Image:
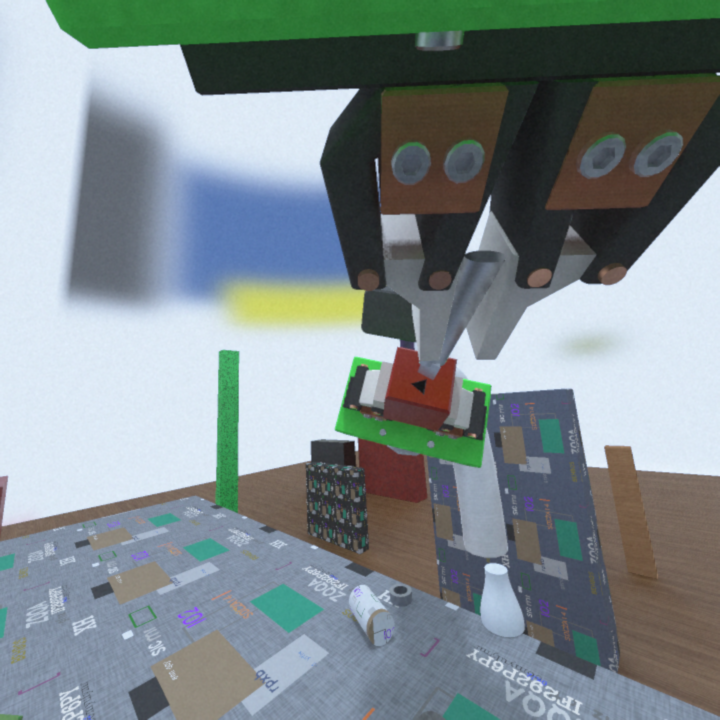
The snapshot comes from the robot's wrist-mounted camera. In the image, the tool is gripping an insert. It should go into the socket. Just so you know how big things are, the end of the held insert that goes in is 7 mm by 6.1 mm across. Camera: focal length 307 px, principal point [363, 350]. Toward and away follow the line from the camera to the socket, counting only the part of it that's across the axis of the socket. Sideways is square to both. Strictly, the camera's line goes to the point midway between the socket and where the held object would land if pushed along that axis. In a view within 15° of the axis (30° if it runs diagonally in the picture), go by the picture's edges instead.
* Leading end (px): [427, 372]
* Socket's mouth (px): [420, 385]
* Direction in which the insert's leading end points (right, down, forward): [-0.02, 0.46, 0.89]
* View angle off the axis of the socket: 23°
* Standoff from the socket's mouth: 20.2 mm
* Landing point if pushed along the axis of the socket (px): [420, 389]
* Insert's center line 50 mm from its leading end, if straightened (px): [455, 296]
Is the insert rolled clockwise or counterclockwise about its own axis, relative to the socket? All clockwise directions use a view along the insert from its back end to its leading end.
Counterclockwise
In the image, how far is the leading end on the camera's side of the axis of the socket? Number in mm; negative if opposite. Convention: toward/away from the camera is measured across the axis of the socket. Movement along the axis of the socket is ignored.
1.8
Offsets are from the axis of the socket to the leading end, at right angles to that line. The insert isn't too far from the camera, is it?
No, it isn't.
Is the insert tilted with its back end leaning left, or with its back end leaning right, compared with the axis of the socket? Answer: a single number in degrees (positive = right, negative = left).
3
